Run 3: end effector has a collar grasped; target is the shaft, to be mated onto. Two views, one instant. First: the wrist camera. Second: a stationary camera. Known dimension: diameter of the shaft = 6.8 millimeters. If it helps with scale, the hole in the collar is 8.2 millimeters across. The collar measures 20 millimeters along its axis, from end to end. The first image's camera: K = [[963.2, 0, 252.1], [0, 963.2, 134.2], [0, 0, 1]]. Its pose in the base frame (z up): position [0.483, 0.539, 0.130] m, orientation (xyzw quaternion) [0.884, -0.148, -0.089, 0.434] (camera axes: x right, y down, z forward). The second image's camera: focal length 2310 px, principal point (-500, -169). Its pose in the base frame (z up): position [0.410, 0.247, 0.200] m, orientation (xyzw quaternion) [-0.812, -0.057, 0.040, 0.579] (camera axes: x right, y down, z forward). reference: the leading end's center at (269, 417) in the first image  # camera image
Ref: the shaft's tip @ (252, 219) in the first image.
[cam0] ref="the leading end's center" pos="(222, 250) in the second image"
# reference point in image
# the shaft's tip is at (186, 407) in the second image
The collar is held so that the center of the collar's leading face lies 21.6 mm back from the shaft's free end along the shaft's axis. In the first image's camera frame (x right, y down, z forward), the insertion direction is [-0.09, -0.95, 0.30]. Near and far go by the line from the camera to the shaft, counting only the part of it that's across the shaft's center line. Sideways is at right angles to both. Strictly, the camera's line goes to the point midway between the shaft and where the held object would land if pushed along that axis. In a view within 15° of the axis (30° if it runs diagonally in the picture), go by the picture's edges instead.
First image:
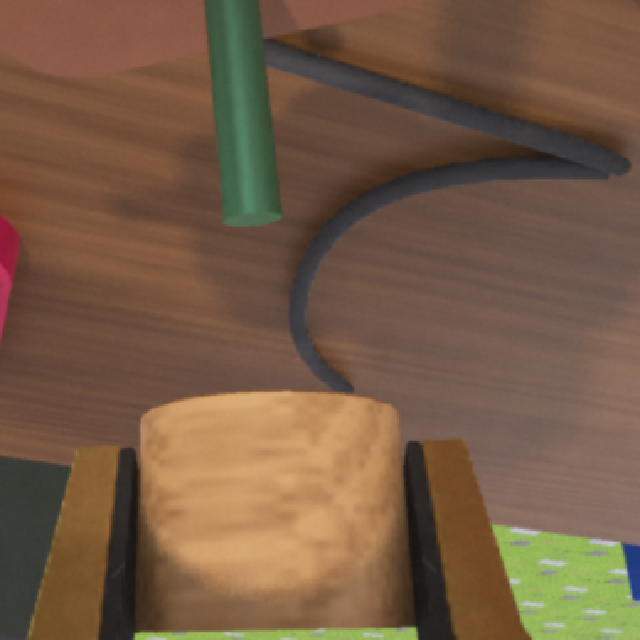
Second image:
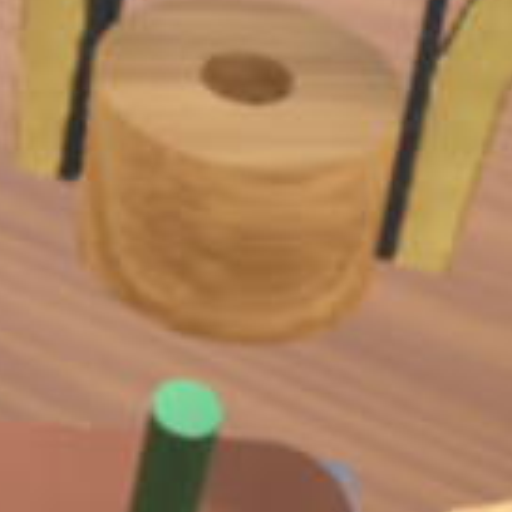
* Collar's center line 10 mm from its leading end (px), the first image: (272, 519)
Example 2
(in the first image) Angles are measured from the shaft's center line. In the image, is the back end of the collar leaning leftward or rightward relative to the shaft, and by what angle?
Leftward, 4°
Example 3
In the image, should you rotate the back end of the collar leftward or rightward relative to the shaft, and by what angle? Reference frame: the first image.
Rightward, 4°
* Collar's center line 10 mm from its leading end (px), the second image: (234, 165)
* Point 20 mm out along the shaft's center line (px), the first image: (270, 401)
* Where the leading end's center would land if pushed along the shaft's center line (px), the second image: (189, 391)
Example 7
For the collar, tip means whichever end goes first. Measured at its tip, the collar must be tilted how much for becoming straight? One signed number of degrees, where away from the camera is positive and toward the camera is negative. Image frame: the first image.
-10°
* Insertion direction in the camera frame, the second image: [0.05, 0.76, 0.64]
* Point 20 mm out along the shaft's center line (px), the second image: (217, 278)
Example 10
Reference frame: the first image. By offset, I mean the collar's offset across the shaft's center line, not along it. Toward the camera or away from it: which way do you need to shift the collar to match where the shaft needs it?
Away
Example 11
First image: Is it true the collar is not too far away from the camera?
Yes
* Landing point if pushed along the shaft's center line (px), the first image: (250, 215)
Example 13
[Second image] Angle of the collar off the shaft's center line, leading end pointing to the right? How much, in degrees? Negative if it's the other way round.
4
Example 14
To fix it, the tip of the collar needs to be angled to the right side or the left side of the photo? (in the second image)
It needs to be angled to the left side.
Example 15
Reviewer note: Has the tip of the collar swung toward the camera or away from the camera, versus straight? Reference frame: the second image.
The tip has swung 10° toward the camera.
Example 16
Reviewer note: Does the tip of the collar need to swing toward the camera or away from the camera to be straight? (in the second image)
The tip needs to swing 10° away from the camera.
